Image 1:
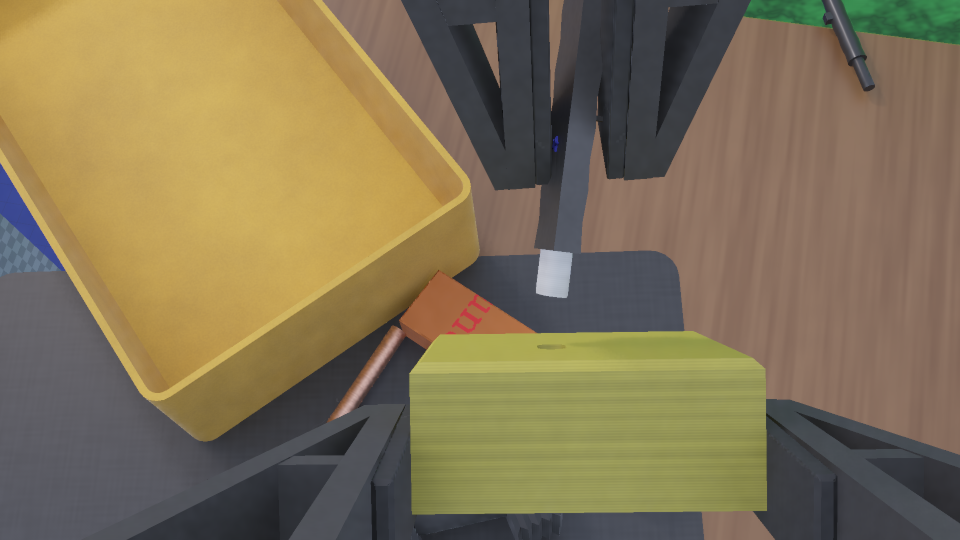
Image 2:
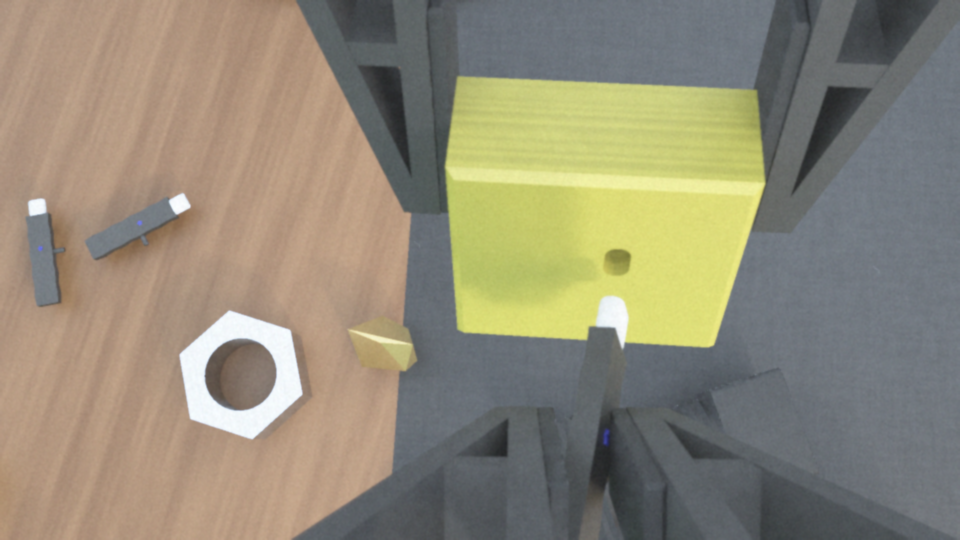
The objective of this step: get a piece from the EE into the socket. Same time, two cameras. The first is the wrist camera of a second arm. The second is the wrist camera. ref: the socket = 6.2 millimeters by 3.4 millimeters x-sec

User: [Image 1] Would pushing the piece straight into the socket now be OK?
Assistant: Not yet. Swing the piece's rear end 7.6° to the left, pivoting on its leading end. Roll it 14.7° clockwise, as seen from its rear end. Move the piece 1.5 mm toward the viewer. Then slide it straight in.

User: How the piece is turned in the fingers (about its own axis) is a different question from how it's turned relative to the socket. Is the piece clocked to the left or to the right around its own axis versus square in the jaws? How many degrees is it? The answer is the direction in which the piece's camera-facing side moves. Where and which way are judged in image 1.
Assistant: 14.7° right
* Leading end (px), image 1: (551, 295)
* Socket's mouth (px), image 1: (551, 346)
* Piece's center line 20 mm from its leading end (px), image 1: (570, 131)
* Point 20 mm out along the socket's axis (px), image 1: (549, 180)
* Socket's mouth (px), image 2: (617, 262)
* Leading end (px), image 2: (614, 308)
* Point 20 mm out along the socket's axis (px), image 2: (615, 400)
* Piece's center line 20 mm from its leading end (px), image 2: (589, 450)
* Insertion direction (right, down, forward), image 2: [0.08, -0.82, 0.56]
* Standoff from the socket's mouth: 6.1 mm
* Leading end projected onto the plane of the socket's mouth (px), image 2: (615, 269)
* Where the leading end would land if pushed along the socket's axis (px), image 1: (552, 345)
